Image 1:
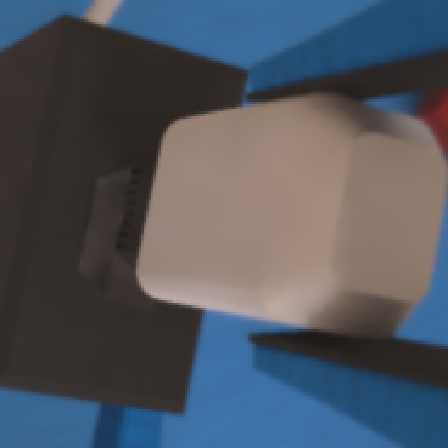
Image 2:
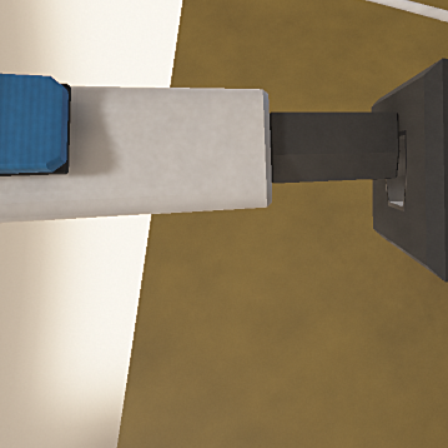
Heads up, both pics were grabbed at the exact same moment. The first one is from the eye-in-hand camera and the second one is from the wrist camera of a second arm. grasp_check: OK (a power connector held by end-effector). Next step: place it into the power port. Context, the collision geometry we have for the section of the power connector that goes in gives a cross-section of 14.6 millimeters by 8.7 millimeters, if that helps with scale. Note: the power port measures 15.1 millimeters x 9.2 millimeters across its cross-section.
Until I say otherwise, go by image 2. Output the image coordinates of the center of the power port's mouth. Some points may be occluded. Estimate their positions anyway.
(395, 170)
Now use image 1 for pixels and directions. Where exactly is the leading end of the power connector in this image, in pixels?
(157, 216)
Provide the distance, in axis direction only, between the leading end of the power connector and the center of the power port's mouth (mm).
0.4 mm
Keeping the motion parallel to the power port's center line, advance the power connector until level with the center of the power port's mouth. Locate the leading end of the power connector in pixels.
(156, 216)
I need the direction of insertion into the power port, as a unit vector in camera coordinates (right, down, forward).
[-0.46, 0.03, 0.89]
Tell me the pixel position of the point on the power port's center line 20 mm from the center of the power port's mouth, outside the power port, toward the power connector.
(196, 230)
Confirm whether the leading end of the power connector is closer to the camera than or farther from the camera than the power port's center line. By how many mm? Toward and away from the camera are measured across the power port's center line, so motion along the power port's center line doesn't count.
farther, 3.9 mm
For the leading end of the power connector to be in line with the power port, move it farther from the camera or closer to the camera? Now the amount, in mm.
closer, 3.9 mm
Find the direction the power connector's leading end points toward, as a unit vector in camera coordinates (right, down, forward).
[-0.44, 0.01, 0.90]
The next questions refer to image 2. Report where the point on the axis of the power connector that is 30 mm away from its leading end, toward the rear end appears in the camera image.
(139, 152)
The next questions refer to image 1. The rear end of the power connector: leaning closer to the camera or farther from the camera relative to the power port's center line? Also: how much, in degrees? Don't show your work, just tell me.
closer, 1°
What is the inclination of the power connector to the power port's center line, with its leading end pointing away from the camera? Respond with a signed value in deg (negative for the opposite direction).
+1
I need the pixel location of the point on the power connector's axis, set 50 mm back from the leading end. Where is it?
(387, 217)
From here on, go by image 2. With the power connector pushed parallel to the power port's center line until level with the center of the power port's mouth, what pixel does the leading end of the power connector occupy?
(391, 147)
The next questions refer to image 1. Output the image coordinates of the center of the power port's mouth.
(125, 232)
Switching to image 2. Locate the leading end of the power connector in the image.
(388, 147)
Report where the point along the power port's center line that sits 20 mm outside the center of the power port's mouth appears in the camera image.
(234, 174)
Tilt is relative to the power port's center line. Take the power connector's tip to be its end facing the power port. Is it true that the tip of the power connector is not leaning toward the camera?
Yes
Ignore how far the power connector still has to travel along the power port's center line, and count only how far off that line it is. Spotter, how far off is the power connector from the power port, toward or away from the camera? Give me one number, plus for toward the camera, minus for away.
-2.7 mm
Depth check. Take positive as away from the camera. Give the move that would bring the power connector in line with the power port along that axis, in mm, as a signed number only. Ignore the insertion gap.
-2.7
